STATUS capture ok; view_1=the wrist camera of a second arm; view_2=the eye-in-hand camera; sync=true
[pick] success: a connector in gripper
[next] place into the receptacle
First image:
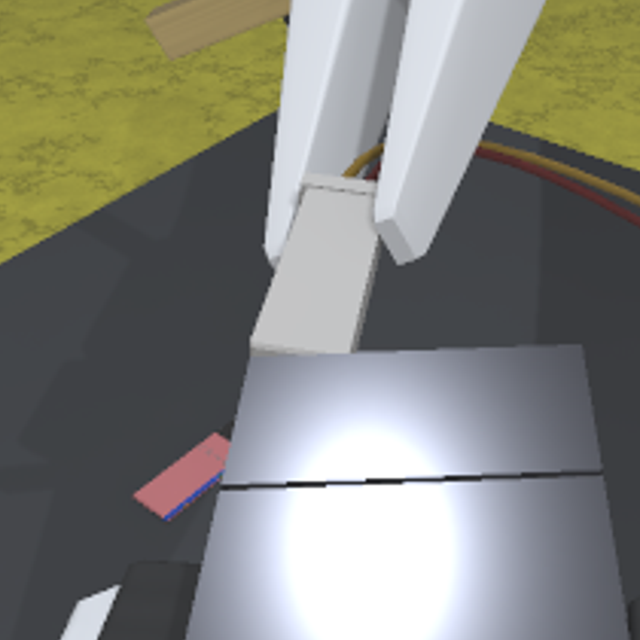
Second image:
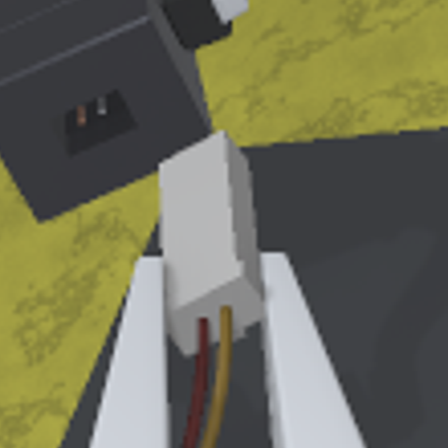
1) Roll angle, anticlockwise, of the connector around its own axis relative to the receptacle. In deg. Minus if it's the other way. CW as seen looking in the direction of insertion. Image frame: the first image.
8
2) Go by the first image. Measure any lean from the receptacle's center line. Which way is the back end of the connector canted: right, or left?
It's canted right.
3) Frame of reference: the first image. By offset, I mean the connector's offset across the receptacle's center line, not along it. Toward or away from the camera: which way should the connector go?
Toward the camera
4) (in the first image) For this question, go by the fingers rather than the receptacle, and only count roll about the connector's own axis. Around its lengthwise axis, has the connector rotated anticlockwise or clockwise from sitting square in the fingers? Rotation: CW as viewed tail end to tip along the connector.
Anticlockwise
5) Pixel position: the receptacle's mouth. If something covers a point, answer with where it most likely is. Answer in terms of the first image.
x=423, y=449
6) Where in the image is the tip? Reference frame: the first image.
x=296, y=374
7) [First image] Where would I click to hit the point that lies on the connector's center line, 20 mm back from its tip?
x=342, y=224
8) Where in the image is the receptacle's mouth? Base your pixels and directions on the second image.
x=93, y=123
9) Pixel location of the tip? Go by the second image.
x=203, y=161
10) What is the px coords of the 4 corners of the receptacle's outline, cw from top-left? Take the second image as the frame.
x=47, y=120, x=118, y=89, x=138, y=126, x=68, y=157
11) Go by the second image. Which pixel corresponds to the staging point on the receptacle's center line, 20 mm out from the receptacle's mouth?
x=107, y=233
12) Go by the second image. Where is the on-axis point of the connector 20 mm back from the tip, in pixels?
x=212, y=288
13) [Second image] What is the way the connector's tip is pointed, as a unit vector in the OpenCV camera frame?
[-0.06, -0.42, 0.90]
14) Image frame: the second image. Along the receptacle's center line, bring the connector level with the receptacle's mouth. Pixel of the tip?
x=191, y=106
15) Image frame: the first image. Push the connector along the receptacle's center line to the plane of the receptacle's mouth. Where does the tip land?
x=277, y=486
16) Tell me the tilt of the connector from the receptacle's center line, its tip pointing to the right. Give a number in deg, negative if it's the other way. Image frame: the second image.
5
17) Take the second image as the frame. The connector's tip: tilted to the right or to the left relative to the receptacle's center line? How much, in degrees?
Right, 5°
